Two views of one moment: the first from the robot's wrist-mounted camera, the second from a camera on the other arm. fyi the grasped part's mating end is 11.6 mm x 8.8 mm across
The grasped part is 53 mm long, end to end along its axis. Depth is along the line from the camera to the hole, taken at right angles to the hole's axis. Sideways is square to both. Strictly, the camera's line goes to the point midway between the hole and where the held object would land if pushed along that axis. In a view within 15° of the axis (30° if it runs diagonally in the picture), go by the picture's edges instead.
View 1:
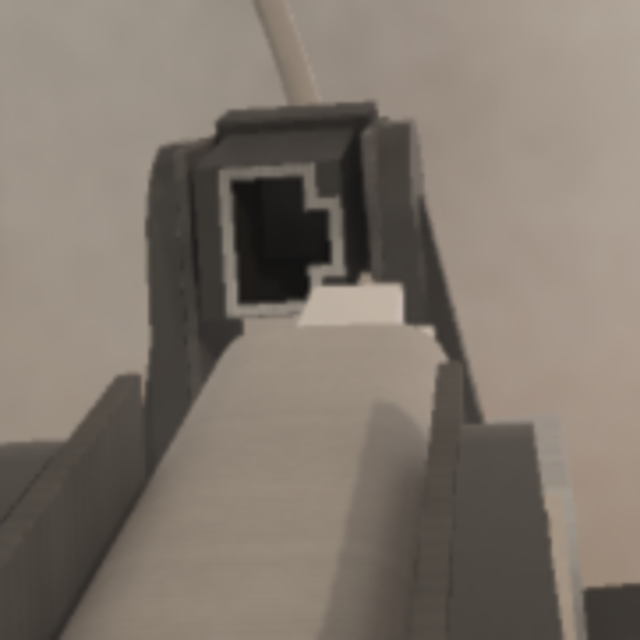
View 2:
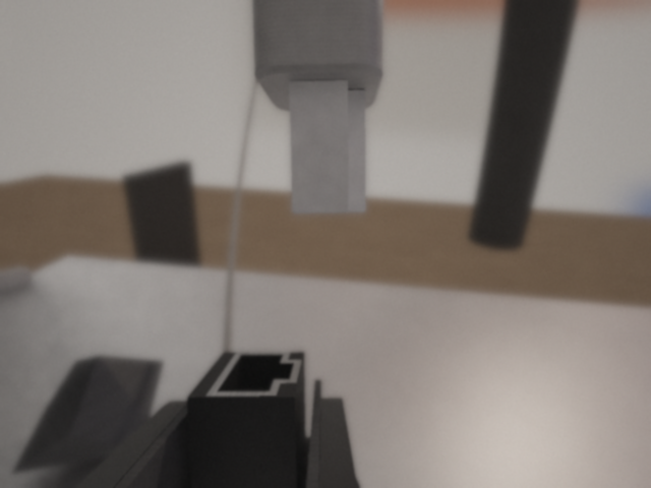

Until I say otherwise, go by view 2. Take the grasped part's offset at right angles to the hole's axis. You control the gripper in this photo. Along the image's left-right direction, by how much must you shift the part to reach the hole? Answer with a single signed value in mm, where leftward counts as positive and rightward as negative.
+10.1 mm
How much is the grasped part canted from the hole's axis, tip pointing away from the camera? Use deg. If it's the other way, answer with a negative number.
0
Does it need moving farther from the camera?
Yes.
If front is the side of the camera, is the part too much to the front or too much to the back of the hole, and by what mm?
Too much to the front, 4.8 mm.
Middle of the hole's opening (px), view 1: (270,240)
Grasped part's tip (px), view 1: (361,361)
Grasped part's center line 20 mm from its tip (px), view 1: (326,490)
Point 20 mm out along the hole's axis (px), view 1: (225,312)
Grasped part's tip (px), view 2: (323,213)
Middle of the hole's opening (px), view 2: (253,371)
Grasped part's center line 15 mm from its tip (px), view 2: (321,95)
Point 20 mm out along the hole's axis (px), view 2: (249,236)
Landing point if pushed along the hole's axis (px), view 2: (325,381)
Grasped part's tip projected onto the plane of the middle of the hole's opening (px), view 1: (386,268)
